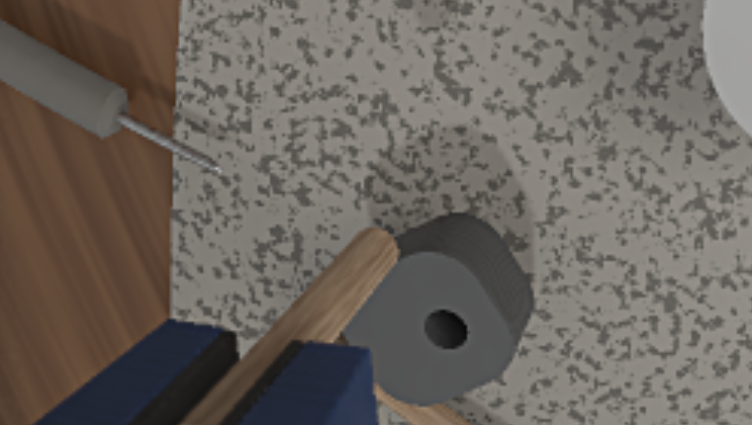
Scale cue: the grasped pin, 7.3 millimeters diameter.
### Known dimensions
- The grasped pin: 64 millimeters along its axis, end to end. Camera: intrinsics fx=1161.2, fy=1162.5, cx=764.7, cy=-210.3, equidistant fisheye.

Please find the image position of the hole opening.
(445,329)
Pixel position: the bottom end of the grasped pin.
(375,249)
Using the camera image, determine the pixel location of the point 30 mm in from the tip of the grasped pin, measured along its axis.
(307,329)
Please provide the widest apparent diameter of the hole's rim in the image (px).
45 px
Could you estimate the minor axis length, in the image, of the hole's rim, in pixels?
37 px
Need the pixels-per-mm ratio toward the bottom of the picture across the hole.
5.2
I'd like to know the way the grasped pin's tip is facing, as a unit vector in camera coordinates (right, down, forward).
[-0.01, 0.01, 1.00]
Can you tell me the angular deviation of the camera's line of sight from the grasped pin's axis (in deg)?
29°
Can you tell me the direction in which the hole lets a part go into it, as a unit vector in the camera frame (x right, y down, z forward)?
[-0.01, 0.01, 1.00]
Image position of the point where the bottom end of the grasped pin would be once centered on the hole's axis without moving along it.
(420,372)
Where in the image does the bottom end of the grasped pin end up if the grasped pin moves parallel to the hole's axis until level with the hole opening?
(405,214)
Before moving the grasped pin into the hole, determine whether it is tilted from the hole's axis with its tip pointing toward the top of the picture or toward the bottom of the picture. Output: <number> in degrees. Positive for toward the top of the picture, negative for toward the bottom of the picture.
0
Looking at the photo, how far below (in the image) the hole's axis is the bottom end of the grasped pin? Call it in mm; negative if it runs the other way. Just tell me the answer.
-21.0
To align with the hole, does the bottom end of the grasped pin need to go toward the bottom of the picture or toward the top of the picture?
Down
